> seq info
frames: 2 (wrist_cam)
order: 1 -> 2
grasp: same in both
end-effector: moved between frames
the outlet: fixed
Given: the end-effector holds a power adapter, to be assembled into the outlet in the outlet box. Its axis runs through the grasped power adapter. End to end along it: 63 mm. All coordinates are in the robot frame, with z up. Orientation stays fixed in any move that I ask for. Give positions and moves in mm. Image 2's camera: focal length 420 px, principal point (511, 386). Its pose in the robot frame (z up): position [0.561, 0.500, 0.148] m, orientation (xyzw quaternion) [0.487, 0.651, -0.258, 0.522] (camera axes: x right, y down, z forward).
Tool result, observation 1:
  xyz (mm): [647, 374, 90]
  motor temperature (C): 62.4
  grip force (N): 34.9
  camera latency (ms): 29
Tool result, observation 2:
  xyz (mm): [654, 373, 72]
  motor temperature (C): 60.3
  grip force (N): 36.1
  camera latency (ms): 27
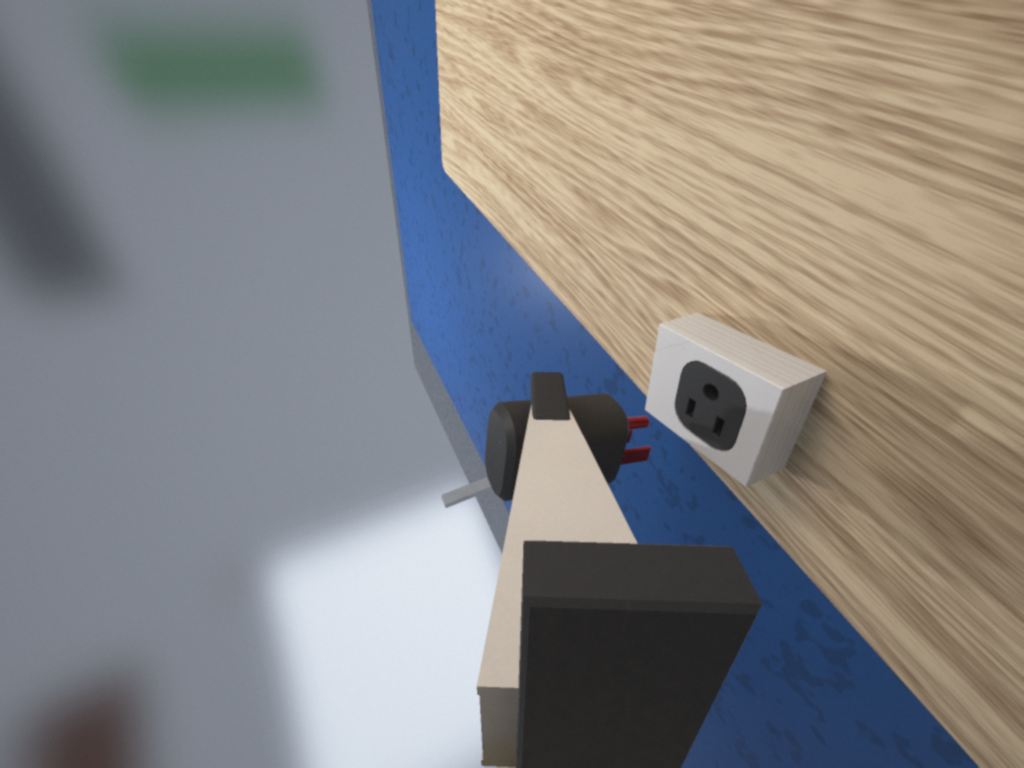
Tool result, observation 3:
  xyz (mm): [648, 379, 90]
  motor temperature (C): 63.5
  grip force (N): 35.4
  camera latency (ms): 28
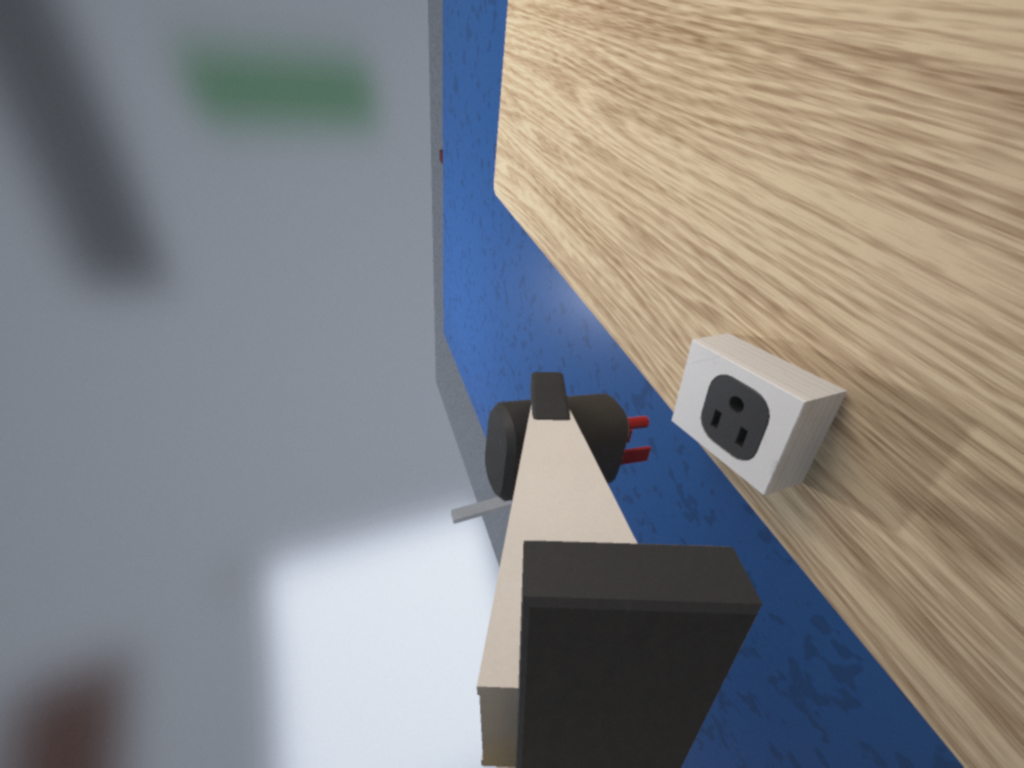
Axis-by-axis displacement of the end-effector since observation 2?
[-6, 6, 18]
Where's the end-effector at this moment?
[648, 379, 90]
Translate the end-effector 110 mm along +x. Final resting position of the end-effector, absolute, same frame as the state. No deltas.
[758, 379, 90]
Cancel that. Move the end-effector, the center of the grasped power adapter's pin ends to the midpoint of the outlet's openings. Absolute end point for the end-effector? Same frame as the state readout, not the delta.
[638, 396, 63]
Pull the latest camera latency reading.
28 ms
